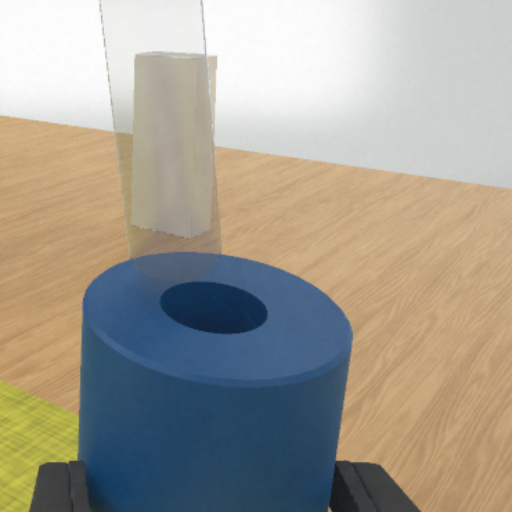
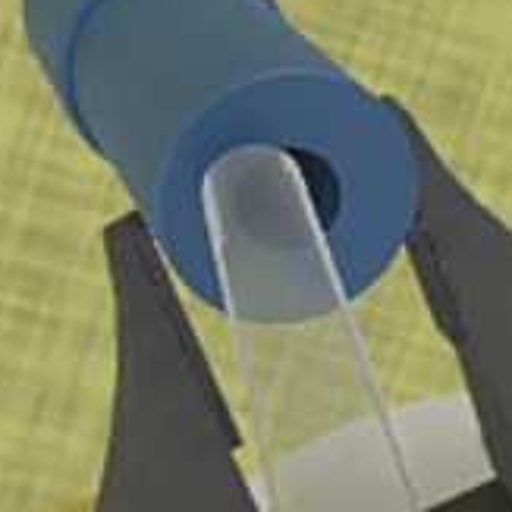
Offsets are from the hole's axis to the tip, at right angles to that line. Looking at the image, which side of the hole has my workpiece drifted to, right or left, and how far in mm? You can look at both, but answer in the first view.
Left, 3.5 mm

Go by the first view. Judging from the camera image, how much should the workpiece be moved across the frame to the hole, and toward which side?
3.5 mm toward the right

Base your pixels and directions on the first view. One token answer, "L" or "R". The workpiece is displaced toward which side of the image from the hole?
L

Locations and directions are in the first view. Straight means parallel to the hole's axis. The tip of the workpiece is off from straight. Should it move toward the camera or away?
toward

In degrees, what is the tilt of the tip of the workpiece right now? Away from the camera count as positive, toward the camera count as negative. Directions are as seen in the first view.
+4°

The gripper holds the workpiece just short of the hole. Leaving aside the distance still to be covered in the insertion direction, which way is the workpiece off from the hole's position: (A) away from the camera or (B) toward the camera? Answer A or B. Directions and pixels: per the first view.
A

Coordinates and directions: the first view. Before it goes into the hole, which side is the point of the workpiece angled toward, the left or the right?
It's angled toward the right.

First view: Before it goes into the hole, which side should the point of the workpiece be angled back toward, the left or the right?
It should be angled back toward the left.

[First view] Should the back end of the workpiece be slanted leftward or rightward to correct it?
It should be slanted rightward.
